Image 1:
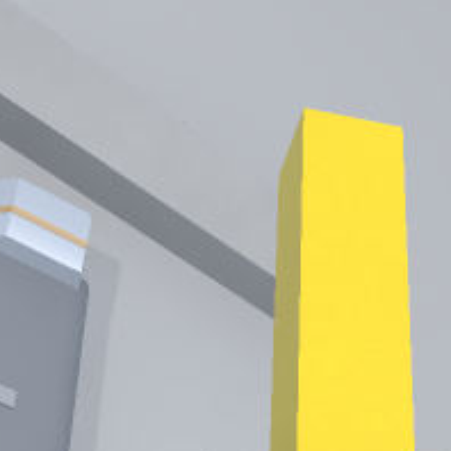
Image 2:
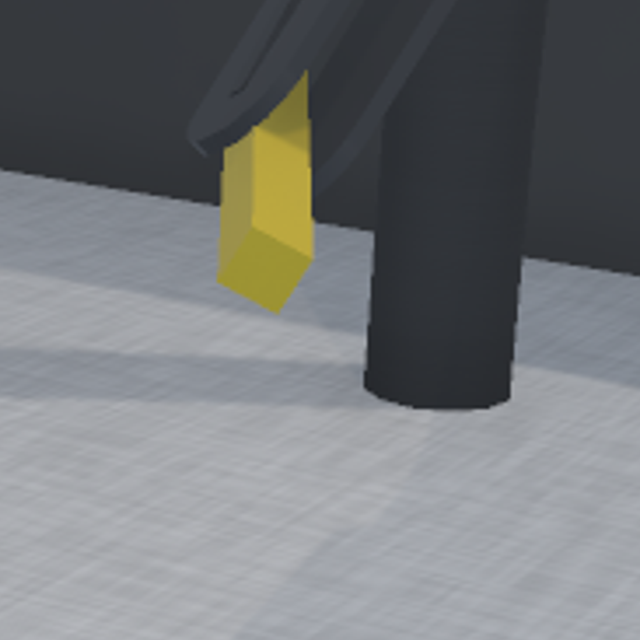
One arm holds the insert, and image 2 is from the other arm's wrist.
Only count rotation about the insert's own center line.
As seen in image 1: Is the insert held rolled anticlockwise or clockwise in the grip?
Clockwise
